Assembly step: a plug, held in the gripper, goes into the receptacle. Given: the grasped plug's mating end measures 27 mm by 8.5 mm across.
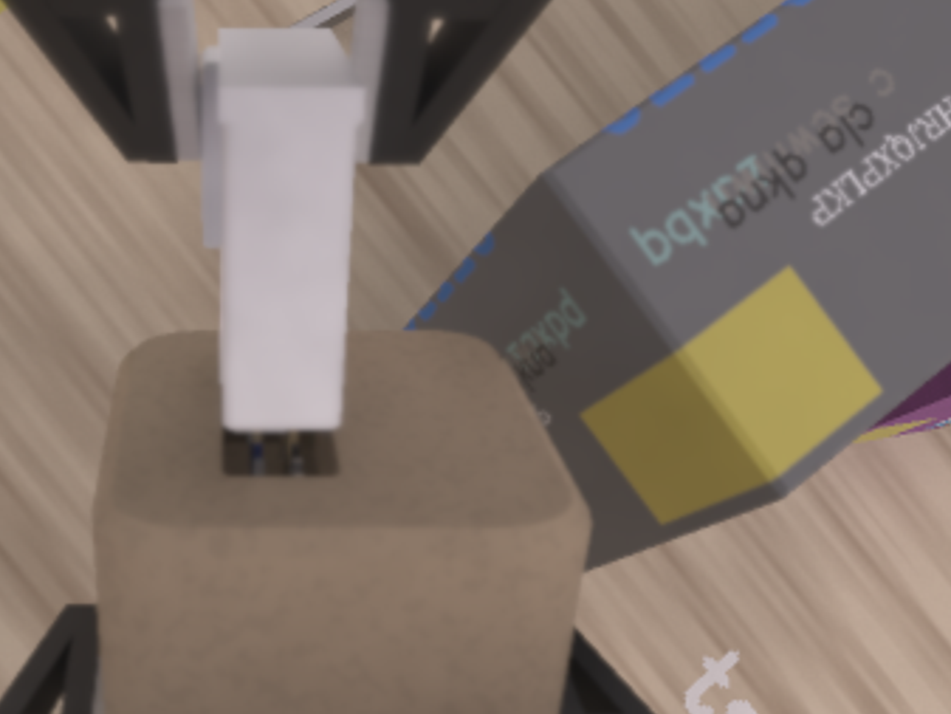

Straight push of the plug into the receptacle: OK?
Yes. It's lined up and straight, so slide it straight in.

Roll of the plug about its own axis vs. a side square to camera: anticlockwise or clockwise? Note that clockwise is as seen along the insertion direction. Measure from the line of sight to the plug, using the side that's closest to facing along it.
Anticlockwise

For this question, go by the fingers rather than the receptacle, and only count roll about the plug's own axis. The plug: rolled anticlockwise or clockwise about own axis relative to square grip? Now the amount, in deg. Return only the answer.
Anticlockwise, 3.1 degrees

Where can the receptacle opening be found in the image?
(274, 406)

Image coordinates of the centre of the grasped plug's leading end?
(274, 365)

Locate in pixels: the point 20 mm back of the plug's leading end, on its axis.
(280, 99)

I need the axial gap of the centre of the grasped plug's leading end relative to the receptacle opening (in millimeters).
3.5 mm

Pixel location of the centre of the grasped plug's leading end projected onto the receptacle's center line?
(275, 365)

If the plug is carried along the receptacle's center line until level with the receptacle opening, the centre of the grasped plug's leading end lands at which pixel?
(273, 406)
